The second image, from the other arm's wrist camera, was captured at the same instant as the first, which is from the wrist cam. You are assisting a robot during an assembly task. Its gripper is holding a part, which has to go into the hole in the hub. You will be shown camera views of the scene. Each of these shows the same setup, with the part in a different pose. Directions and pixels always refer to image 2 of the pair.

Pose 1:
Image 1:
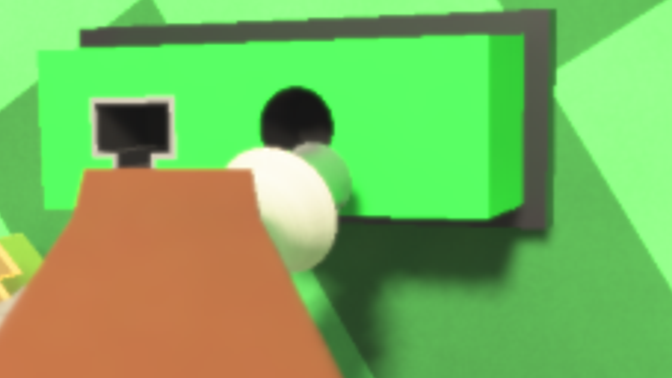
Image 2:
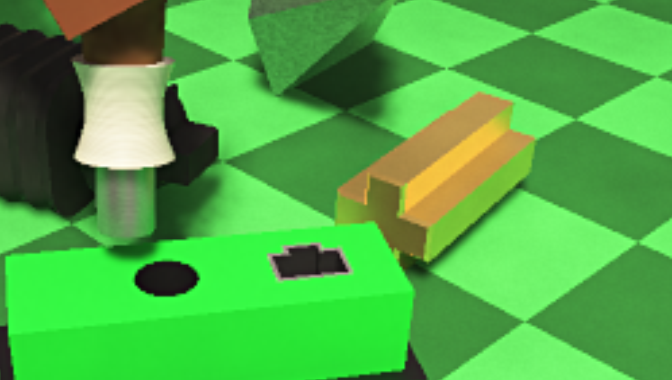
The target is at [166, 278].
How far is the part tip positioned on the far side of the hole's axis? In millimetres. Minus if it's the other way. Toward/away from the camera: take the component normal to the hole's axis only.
+5.6
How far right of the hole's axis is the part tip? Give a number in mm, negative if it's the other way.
-6.5
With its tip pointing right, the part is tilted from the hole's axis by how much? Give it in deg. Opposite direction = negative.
-2.0
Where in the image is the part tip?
[126, 230]
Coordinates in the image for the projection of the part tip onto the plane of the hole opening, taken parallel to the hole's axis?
[128, 262]

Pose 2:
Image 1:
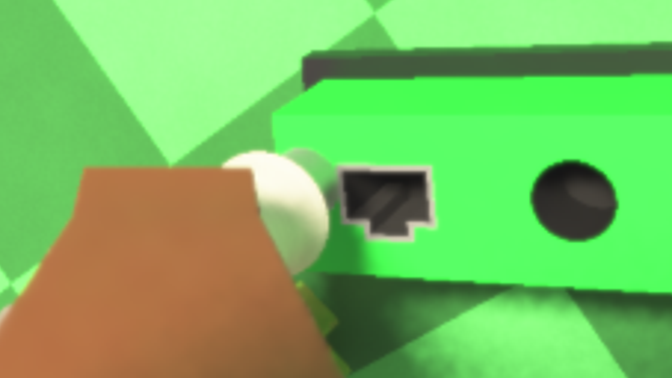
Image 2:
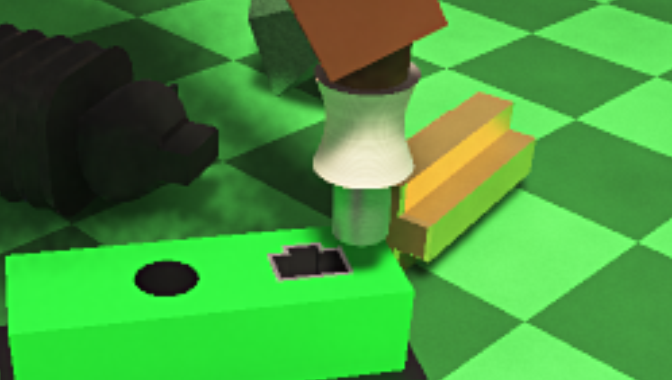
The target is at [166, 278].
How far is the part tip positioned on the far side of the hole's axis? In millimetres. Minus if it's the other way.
+2.5
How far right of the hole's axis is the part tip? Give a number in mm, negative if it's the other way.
+32.9
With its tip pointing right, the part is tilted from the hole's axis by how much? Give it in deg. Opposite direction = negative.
+2.2
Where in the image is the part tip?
[360, 231]
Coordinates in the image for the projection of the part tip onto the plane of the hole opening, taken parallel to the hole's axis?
[356, 275]
